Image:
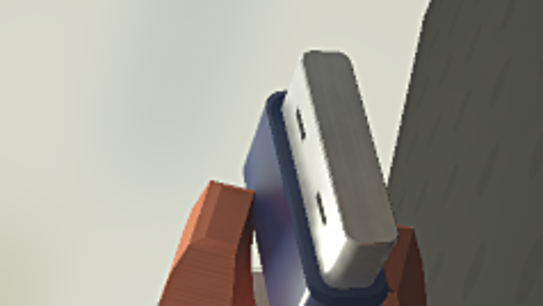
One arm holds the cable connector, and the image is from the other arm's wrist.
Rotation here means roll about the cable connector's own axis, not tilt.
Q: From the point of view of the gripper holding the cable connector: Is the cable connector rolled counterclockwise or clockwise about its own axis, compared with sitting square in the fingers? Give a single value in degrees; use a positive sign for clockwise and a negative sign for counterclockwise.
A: +25
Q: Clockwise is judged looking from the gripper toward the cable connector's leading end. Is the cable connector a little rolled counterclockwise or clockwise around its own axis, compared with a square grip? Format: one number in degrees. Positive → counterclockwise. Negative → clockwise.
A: -25
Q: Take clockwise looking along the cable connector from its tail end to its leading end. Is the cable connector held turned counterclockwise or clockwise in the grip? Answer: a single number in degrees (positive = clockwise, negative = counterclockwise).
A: +25
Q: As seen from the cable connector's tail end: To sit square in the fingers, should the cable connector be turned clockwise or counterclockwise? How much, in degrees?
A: 25° counterclockwise
